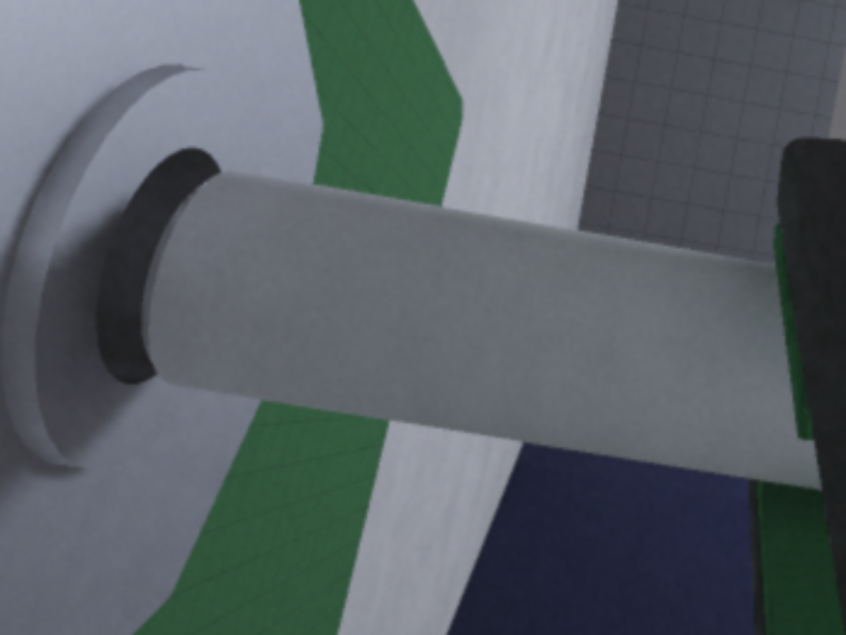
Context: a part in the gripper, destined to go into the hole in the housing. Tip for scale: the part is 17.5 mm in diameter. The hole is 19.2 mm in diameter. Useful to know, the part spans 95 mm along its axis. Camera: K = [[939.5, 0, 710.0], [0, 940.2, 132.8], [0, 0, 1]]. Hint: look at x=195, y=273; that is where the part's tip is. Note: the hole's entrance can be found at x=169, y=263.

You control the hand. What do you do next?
It's lined up and straight, so slide it straight in.
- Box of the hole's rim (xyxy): [96, 147, 227, 384]
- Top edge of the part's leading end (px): x=221, y=183
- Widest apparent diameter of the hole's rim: 246 px
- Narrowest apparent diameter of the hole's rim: 112 px
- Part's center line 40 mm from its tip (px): x=680, y=354
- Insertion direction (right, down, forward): [-0.98, -0.18, -0.06]
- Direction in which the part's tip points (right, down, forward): [-0.98, -0.18, -0.06]
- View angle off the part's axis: 66.7°
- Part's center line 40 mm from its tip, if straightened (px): x=680, y=354
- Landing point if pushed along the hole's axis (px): x=168, y=269
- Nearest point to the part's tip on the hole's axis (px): x=196, y=268
